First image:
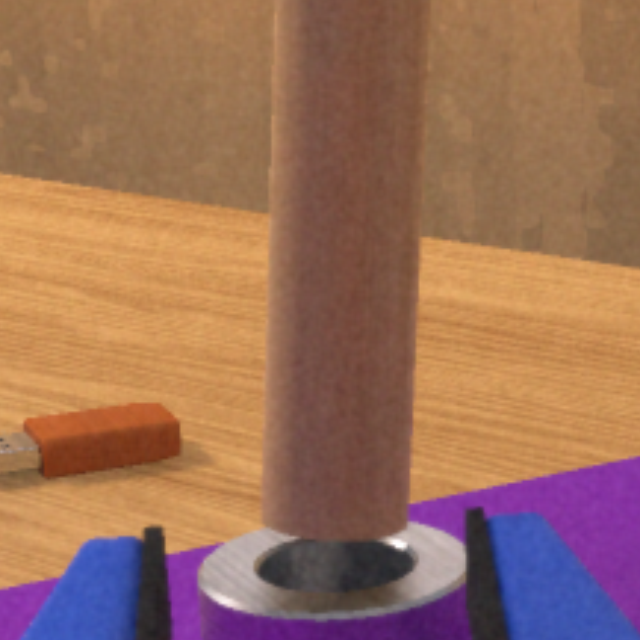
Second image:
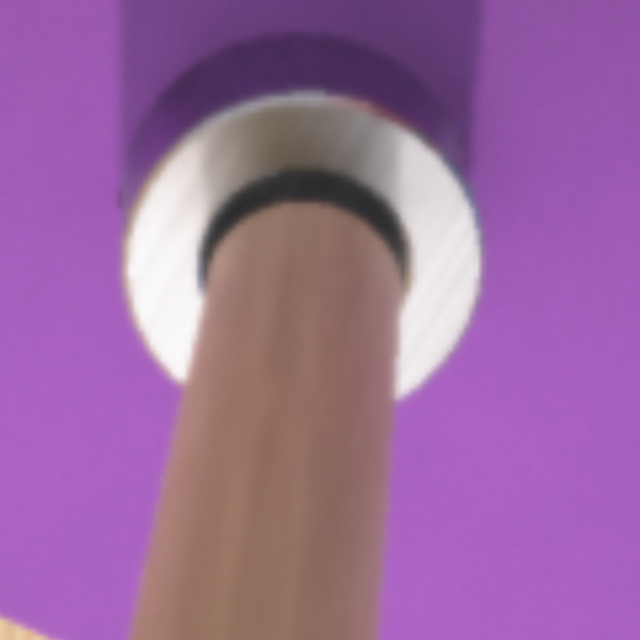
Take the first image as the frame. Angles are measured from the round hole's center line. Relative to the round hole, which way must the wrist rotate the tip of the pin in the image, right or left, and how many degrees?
Right, 5 degrees
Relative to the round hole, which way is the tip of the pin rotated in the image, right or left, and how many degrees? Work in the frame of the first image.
Left, 5 degrees
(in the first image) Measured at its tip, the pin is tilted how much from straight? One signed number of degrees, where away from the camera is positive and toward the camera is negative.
-4°
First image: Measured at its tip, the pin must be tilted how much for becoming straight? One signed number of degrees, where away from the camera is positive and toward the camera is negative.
+4°
